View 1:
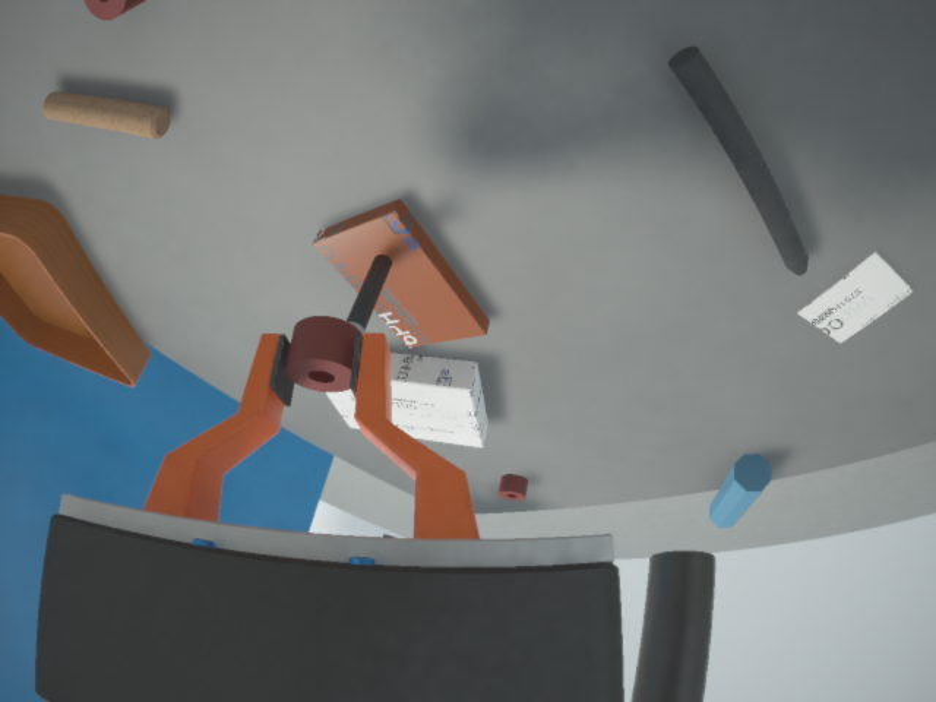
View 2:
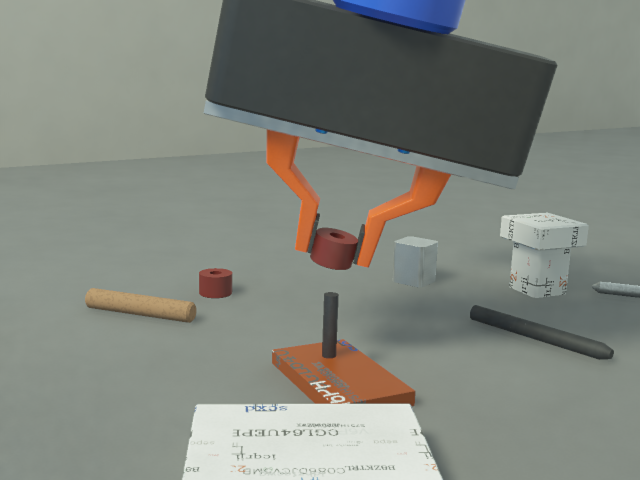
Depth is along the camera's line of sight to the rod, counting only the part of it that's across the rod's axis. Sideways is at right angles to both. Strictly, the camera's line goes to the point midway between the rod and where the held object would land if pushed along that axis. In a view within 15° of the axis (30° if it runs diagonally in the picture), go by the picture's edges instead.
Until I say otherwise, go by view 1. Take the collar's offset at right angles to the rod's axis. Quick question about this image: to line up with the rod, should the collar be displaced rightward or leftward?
It should be displaced rightward.

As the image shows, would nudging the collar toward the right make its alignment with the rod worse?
No

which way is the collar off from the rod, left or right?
left

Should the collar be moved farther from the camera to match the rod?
Yes

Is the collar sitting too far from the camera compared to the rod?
No

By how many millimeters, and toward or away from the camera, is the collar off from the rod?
10.2 mm toward the camera.

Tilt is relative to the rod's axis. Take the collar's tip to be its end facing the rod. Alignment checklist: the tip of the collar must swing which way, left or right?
right

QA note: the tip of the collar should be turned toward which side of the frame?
Right
